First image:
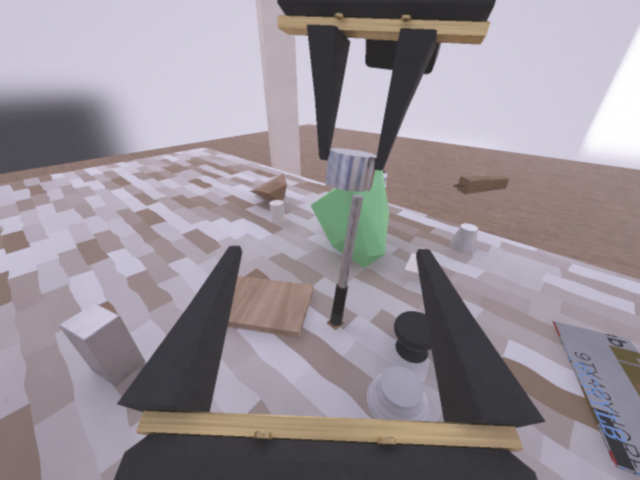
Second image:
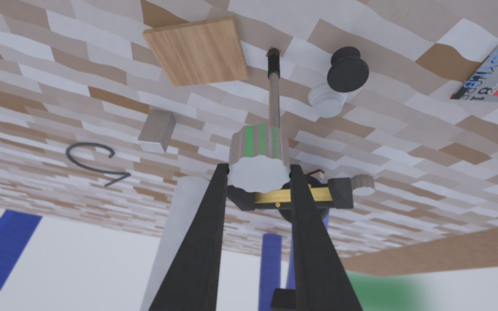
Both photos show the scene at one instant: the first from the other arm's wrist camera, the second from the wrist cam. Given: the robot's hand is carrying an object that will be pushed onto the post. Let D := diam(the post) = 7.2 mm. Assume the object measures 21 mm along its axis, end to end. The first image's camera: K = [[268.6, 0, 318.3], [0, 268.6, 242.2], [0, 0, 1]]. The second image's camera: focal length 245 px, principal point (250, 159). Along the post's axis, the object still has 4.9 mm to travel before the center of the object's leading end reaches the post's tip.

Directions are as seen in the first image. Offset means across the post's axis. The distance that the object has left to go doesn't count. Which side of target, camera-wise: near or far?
Far.
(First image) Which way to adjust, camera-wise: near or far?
Near.
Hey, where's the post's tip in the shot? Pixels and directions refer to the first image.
(357, 196)
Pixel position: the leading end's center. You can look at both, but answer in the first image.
(347, 185)
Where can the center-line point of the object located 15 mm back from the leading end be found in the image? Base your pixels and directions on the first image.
(351, 162)
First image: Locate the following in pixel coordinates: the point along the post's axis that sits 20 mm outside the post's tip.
(363, 165)
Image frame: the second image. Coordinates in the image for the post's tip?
(275, 143)
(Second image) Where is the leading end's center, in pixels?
(259, 144)
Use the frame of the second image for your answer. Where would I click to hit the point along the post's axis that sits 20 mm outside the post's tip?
(275, 171)
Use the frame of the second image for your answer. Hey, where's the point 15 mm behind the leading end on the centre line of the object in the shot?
(259, 166)
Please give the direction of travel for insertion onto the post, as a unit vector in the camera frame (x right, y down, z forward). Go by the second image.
[0.05, -0.76, 0.64]
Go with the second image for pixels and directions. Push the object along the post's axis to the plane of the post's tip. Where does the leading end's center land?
(259, 138)
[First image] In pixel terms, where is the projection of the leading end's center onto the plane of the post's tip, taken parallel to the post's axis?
(346, 192)
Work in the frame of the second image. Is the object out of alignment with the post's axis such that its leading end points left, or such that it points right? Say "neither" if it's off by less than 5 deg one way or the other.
neither
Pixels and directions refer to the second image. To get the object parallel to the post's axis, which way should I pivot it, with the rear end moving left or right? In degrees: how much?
1 deg left
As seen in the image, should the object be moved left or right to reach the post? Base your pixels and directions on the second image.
Right
